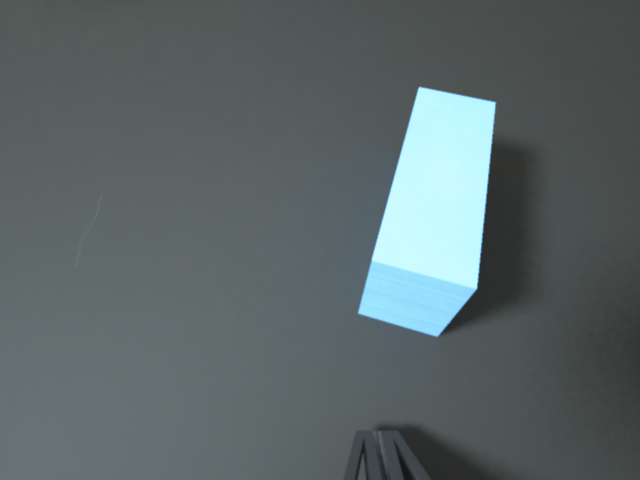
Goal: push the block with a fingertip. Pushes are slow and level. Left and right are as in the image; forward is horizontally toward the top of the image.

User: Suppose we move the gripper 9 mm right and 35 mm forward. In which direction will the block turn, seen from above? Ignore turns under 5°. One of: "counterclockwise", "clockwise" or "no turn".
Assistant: no turn

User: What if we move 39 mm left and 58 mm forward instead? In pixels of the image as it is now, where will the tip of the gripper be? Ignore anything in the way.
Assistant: [245, 238]

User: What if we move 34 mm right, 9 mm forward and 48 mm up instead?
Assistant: [628, 338]

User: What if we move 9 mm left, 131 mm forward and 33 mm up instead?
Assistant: [334, 19]
